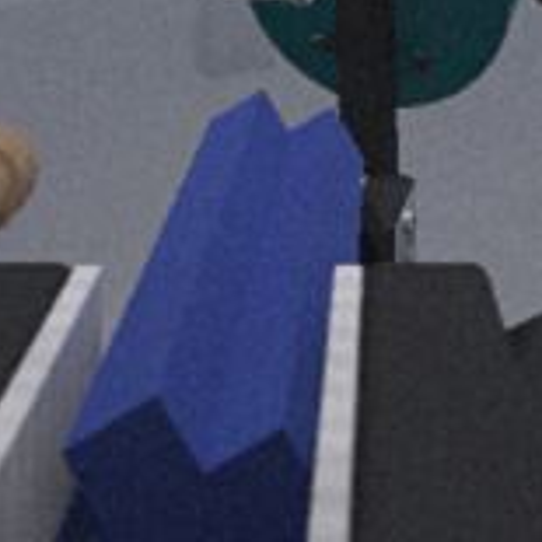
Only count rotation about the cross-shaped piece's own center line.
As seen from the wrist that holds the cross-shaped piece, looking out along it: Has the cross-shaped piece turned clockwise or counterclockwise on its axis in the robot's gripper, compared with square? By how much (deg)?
counterclockwise, 31°

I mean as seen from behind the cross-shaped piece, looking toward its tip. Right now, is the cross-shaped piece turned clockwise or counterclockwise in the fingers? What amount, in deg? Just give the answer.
counterclockwise, 31°
